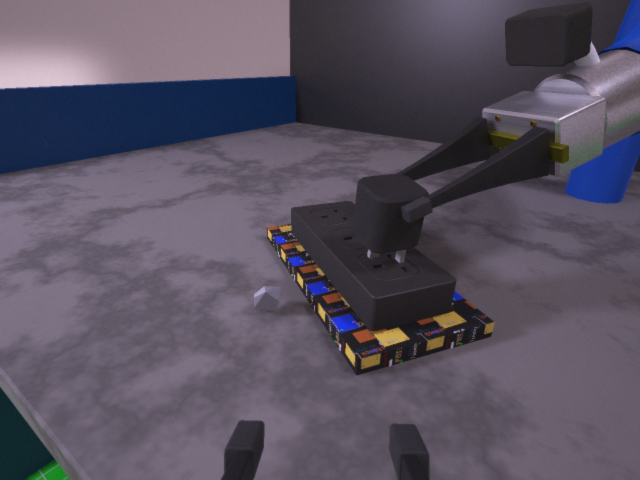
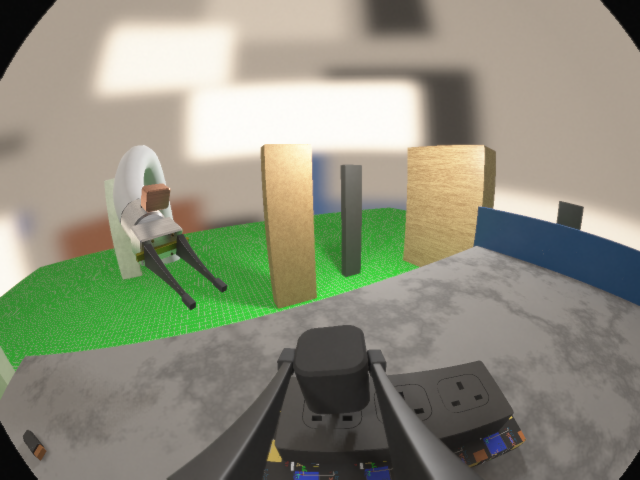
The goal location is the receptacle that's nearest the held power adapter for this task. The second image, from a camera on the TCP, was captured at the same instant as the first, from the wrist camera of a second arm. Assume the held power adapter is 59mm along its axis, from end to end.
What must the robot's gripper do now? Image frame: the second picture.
Tilt the held power adapter's top 7.0° to the right, pivoting on its tip. Shift the held power adapter 6.3 mm to the left and 2.0 mm toward the viewer. Then push it straight in.
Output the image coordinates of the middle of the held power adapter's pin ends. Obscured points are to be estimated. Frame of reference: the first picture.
[381, 255]
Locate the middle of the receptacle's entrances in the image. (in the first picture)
[387, 264]
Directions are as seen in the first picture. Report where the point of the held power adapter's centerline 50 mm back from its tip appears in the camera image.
[391, 197]
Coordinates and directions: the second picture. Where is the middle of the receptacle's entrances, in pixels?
[332, 408]
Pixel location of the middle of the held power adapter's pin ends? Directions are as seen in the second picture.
[340, 402]
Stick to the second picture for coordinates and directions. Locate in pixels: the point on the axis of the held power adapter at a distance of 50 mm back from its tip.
[331, 356]
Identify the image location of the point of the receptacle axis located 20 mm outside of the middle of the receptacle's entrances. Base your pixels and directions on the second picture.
[331, 393]
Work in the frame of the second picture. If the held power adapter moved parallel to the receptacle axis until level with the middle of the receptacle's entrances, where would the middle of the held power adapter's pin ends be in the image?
[340, 405]
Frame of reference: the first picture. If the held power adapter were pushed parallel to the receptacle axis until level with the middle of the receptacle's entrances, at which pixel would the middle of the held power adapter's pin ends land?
[380, 261]
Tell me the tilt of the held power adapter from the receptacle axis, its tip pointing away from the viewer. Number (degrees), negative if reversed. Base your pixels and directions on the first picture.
6.1
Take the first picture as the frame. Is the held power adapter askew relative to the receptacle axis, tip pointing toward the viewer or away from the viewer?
Away
